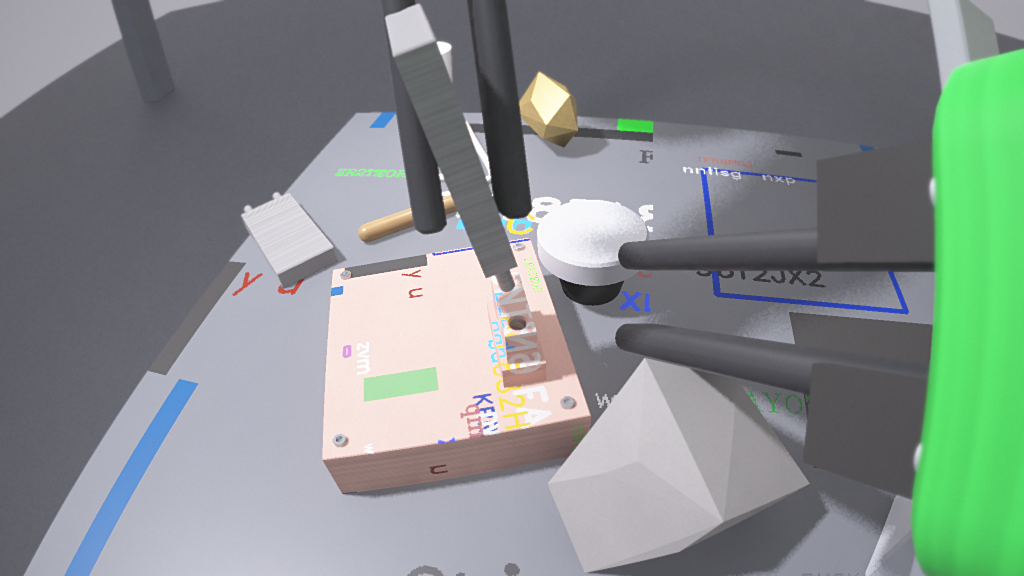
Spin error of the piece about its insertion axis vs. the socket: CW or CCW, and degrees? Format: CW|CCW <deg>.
CCW 4
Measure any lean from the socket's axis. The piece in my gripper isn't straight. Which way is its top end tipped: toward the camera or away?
Toward the camera.
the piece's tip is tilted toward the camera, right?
no
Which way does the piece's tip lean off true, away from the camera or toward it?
Away
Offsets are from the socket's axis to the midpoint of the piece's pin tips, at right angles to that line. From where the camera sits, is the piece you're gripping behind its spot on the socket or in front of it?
Behind
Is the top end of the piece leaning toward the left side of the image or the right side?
Left side
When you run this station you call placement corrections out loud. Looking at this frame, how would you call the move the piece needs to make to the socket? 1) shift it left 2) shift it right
2
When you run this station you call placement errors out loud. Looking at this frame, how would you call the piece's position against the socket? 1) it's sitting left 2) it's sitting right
1
